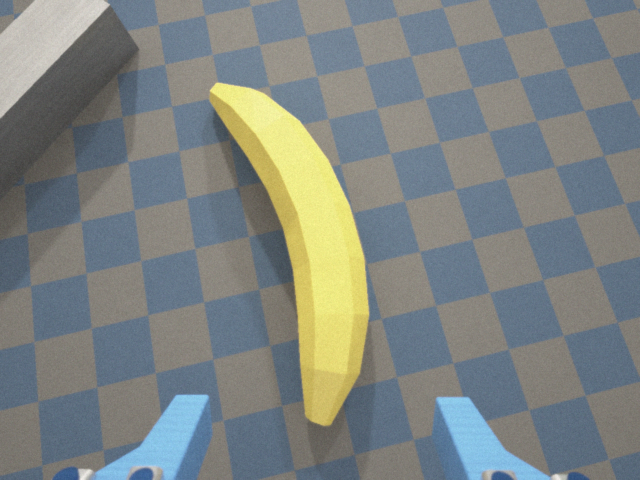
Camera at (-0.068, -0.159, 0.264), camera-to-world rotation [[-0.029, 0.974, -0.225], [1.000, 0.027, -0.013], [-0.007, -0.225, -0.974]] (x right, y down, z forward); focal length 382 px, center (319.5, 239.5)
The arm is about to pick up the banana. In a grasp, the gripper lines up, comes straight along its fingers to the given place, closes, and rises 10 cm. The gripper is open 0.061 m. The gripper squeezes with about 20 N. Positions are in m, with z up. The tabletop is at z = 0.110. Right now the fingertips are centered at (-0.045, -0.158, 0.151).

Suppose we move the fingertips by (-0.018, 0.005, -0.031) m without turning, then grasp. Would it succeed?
Yes
